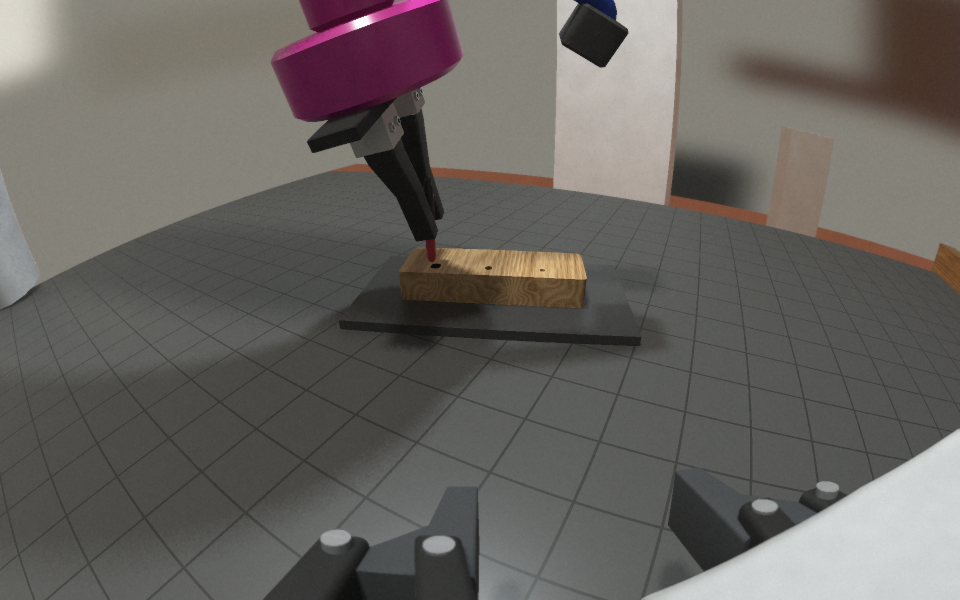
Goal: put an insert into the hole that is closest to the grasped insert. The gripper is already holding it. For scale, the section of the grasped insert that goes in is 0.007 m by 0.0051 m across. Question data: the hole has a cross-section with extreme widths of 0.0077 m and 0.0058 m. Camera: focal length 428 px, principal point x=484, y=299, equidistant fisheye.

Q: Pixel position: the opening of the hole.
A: x=435, y=265
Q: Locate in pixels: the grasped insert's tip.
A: x=431, y=260
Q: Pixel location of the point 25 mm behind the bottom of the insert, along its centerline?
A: x=429, y=222
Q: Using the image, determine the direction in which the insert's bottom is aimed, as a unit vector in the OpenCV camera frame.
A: [-0.02, 0.79, 0.61]
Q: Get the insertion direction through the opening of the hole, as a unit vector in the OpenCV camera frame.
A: [0.01, 0.89, 0.46]
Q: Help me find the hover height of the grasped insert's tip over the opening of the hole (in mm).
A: 3.4
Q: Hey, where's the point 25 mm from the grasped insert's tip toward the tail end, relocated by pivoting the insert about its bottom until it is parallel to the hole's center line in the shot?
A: x=429, y=219
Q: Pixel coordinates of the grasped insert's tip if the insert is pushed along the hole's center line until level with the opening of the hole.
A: x=431, y=265
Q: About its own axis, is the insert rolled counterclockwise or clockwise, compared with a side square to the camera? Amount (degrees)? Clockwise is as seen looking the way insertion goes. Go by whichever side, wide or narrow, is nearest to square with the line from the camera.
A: Can't tell exactly from this view: somewhere between 22 degrees clockwise and 17 degrees counterclockwise. I'd look again from closer, or from another side.
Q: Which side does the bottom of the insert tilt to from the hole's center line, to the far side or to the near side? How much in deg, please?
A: 10 degrees to the far side
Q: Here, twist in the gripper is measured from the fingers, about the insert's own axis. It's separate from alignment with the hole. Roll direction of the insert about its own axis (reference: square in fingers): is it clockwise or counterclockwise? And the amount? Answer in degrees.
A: Can't tell exactly from this view: probably between 16 degrees counterclockwise and 55 degrees counterclockwise. A closer look or another angle would help.
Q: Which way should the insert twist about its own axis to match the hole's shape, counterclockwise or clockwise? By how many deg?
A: Can't tell exactly from this view: probably between 54 degrees clockwise and 14 degrees clockwise. I'd look again from closer, or from another side.
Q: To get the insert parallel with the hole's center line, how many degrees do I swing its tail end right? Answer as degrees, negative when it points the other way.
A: 0
